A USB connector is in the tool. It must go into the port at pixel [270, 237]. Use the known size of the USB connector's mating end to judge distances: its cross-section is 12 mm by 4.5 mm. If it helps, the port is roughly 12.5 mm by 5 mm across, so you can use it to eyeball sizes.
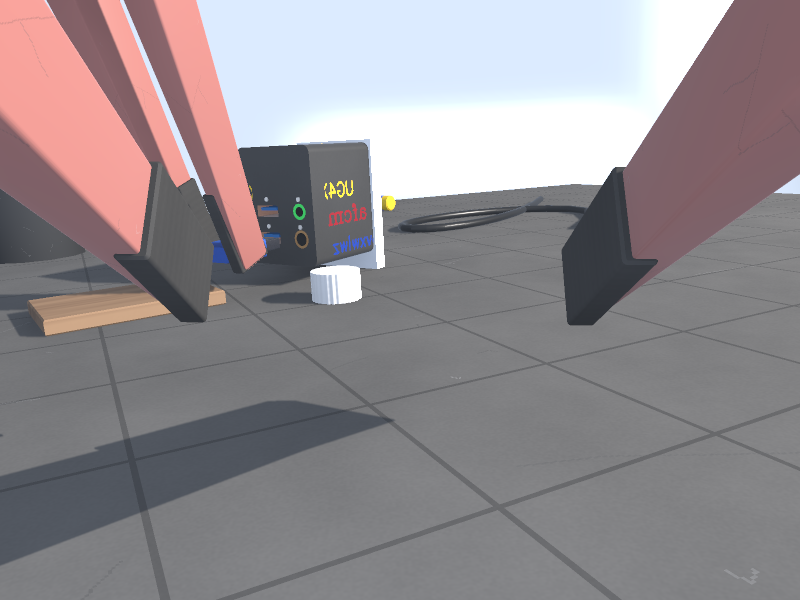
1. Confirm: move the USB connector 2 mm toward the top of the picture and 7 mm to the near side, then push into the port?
Not yet. That move goes the wrong way. Tilt the USB connector's back end 3.1° to the far side, pivoting on its tip. Move the USB connector 2 mm toward the top of the picture and 7 mm to the far side. Then guide it straight in.
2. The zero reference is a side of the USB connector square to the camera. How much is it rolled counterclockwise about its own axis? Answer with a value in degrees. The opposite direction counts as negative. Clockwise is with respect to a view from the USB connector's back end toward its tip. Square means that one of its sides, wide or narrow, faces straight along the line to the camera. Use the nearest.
-11.6
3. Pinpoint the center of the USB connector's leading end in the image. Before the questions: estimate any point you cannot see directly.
(269, 242)
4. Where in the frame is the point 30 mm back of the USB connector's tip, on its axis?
(219, 253)
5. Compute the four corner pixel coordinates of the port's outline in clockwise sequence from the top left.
(259, 231), (280, 232), (281, 243), (260, 242)
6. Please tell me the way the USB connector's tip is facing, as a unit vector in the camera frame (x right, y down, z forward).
[0.50, -0.23, 0.84]
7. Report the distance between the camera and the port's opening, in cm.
30.6 cm
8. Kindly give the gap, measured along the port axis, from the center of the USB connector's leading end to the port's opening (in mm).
8 mm
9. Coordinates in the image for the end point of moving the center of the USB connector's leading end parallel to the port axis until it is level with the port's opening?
(281, 239)
